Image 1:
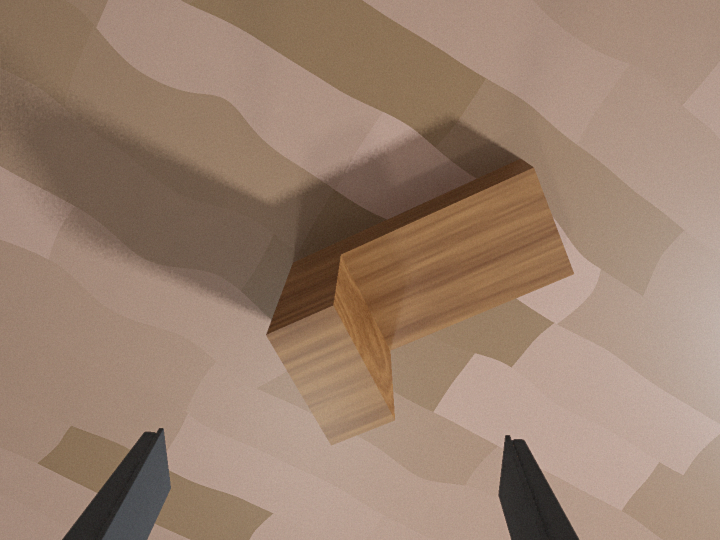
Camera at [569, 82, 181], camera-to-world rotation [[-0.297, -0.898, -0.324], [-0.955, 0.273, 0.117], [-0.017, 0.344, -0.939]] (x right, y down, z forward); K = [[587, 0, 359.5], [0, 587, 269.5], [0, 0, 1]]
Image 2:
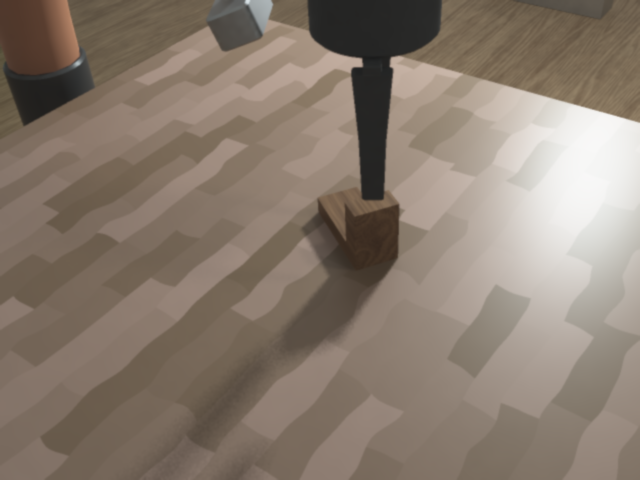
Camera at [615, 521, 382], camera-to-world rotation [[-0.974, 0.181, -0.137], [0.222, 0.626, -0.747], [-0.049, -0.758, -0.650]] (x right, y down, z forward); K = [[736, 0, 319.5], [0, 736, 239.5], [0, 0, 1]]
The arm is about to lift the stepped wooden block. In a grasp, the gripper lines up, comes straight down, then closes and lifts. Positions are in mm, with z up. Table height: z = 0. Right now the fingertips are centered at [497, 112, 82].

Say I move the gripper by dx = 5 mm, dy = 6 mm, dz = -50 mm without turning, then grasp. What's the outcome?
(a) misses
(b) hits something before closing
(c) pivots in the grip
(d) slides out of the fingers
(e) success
e

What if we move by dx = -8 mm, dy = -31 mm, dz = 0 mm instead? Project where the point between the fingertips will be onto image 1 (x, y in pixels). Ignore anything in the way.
[492, 459]

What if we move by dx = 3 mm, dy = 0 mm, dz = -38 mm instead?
[338, 357]

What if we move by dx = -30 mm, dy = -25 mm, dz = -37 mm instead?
[461, 437]
